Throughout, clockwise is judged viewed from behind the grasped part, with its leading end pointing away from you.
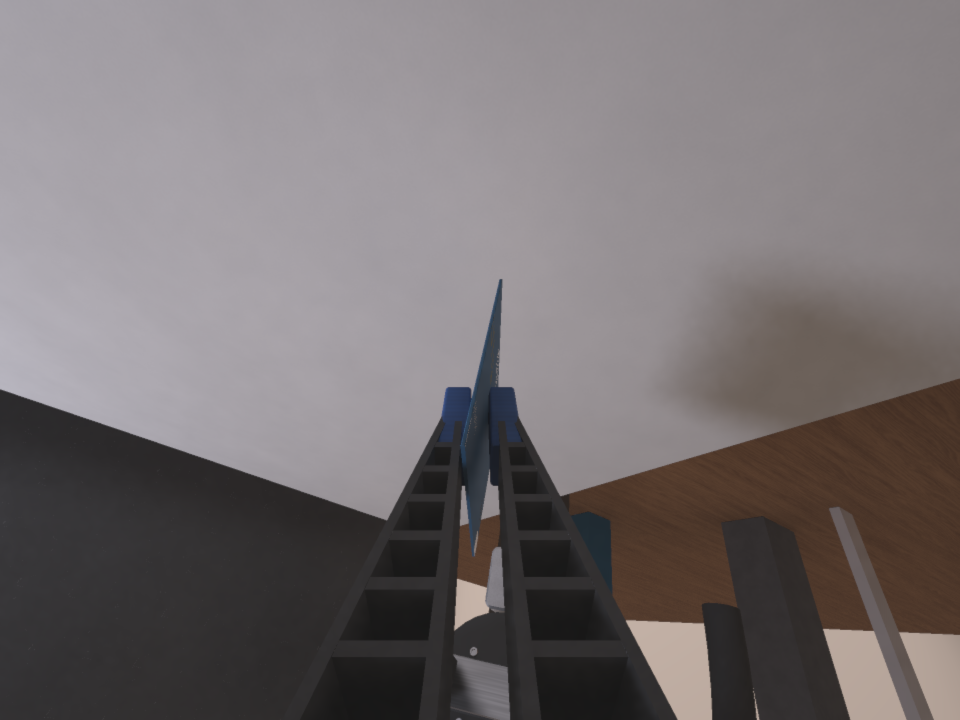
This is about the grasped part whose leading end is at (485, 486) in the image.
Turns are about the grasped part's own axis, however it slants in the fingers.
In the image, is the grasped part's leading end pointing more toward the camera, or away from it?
Away
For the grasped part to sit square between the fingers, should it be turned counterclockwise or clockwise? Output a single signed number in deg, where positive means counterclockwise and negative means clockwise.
10
